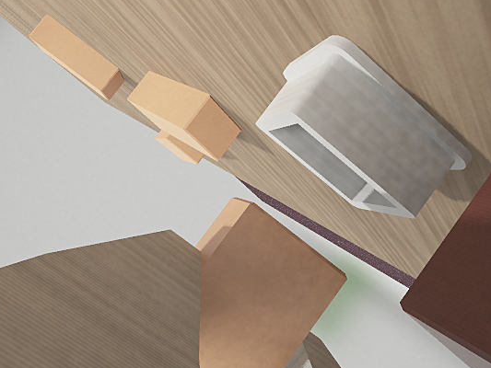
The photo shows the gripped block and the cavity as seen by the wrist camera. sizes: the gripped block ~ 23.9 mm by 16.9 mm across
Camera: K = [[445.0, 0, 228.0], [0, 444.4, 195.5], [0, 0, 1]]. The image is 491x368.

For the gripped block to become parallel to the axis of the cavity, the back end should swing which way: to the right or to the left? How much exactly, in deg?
0°

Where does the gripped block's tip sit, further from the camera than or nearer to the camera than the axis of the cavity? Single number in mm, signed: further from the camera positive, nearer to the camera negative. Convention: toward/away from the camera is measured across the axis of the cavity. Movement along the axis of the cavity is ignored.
+0.5

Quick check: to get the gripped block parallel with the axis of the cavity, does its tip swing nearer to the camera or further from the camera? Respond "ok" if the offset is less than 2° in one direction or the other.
ok

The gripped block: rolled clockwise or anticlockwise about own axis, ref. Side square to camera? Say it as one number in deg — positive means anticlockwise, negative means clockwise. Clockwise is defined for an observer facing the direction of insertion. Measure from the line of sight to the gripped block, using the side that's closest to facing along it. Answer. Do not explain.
-19
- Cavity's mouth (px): (328, 166)
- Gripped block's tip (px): (287, 232)
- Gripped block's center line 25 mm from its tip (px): (213, 334)
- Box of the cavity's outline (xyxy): [267, 123, 397, 208]
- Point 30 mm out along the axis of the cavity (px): (240, 286)
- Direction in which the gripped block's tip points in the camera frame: [0.60, -0.80, 0.07]
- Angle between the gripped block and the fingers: 73°
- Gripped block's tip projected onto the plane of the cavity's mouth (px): (333, 171)
